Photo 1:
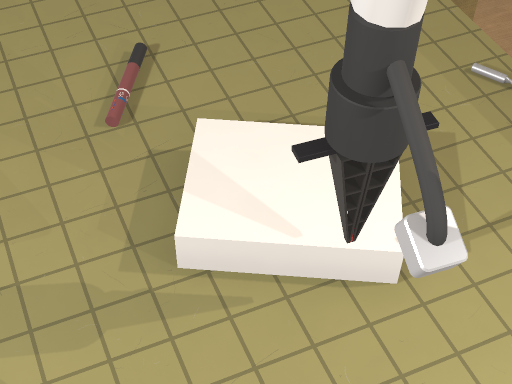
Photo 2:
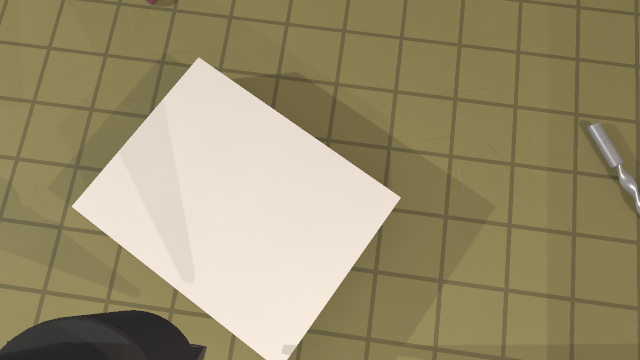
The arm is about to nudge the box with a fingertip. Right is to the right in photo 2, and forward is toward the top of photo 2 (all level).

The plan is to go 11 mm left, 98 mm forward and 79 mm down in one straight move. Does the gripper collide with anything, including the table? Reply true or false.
true
